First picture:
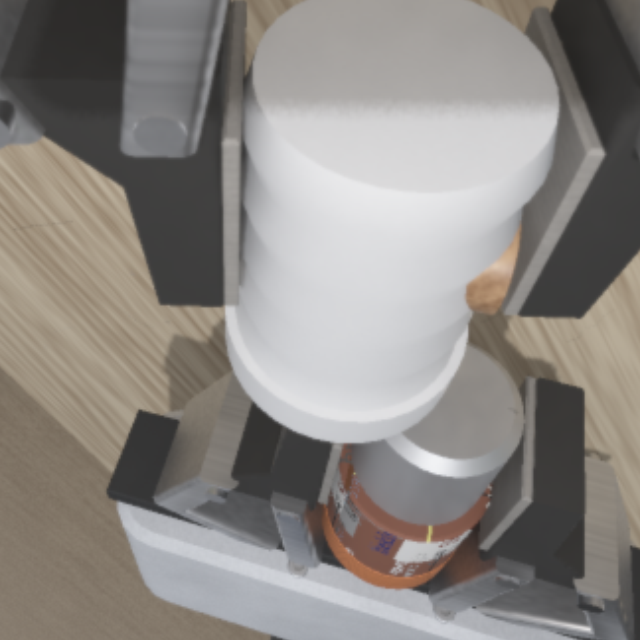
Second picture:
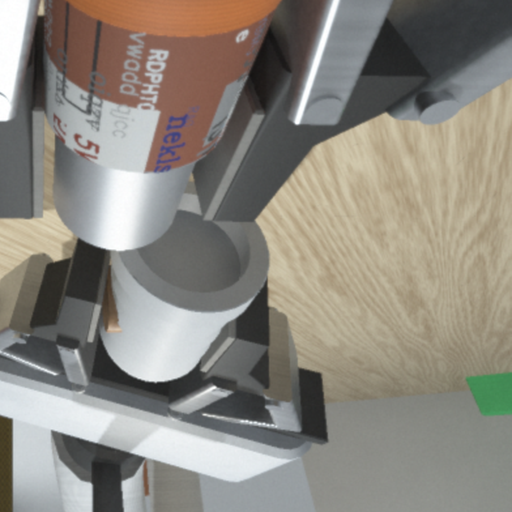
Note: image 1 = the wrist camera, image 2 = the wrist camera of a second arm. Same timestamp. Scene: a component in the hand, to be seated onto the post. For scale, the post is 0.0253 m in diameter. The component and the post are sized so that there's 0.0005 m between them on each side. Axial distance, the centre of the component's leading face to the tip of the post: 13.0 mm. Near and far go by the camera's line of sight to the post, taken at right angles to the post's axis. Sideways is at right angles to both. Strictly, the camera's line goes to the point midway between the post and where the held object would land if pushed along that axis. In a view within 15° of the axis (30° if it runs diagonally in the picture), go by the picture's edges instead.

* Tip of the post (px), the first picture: x=448, y=395
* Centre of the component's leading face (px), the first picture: x=339, y=332
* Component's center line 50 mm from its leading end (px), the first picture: x=399, y=92
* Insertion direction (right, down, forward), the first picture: [-0.01, 0.64, 0.77]
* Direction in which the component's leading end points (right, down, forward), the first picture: [-0.01, 0.61, 0.79]
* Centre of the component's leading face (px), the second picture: x=191, y=238
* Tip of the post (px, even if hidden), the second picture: x=113, y=200
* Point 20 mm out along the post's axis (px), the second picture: x=103, y=248
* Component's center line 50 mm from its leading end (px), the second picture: x=150, y=328
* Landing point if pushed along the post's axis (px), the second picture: x=206, y=206
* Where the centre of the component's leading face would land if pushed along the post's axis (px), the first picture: x=330, y=372
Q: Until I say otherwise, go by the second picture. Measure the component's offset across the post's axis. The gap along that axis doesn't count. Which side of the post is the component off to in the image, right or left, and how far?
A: Right, 18.2 mm
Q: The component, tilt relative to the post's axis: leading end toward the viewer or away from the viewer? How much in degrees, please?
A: Away, 2°
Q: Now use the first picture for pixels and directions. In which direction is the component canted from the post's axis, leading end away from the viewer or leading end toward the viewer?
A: Away
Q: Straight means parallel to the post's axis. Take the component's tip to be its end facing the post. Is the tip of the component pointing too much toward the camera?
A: No
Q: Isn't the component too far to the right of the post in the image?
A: No
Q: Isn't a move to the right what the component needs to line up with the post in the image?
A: Yes
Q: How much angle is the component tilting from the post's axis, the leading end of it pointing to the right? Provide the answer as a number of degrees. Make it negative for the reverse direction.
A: -1
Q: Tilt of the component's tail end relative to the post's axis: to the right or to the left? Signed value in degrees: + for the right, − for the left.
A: 1
